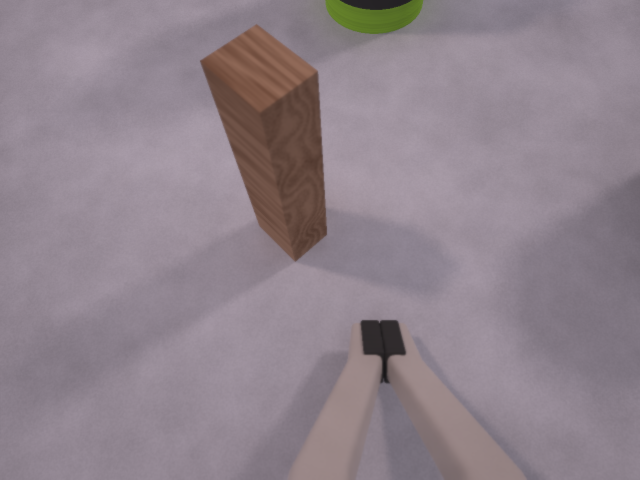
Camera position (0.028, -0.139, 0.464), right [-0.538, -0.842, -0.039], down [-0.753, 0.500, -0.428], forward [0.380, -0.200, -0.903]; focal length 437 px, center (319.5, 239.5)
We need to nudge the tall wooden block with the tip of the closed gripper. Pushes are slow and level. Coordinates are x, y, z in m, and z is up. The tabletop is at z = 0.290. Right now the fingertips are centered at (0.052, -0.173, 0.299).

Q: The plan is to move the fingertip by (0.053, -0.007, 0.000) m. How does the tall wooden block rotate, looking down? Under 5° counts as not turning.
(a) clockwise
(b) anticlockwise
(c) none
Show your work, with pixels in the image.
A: The push goes from (378, 334) to (319, 222).
In the image, it goes mostly up.
The center of mass is at (280, 170). Projected to the push's height, it's at (291, 221).
The push's line passes right of the center of mass.
Pushing up, right of the center of mass, turns it counterclockwise.
Answer: b
